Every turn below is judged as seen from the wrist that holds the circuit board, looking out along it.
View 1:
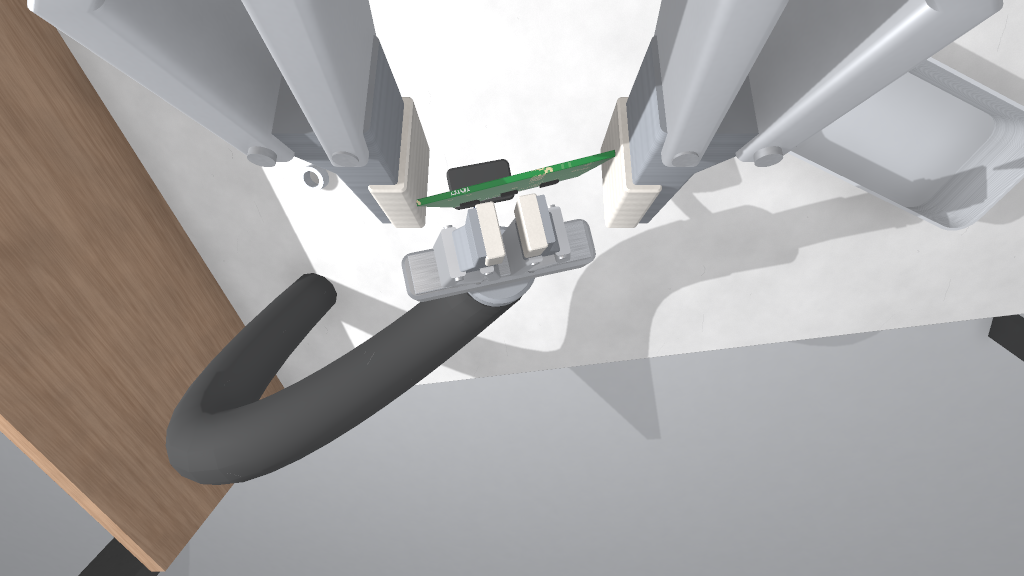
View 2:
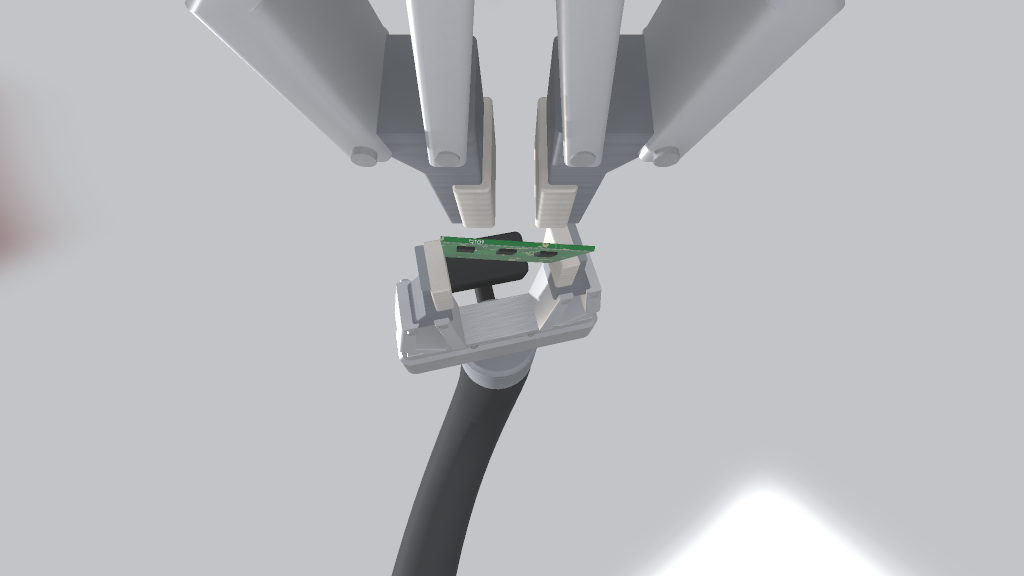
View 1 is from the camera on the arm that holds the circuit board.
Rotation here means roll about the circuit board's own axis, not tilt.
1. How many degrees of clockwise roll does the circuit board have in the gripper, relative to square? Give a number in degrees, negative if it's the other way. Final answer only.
-14
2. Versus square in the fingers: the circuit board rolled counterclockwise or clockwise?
counterclockwise
